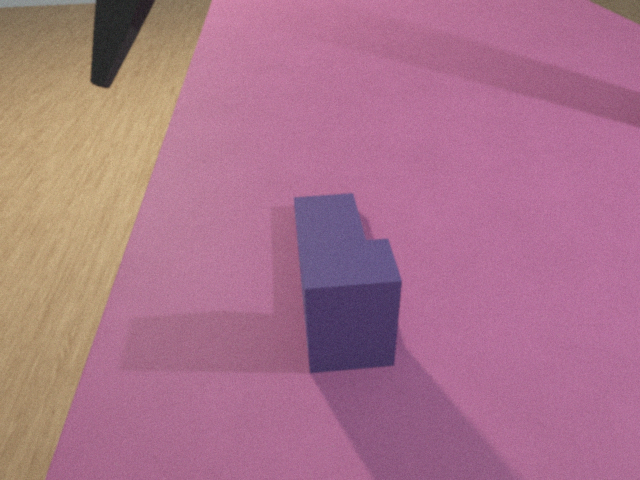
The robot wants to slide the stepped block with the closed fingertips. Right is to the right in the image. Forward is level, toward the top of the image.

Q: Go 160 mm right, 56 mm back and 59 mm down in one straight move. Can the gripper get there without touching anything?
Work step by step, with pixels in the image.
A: Path of the gripper's tip: [99, 86] to [448, 251]
Height above the table: 153 mm to 94 mm
Nothing is in the way.
Answer: Yes
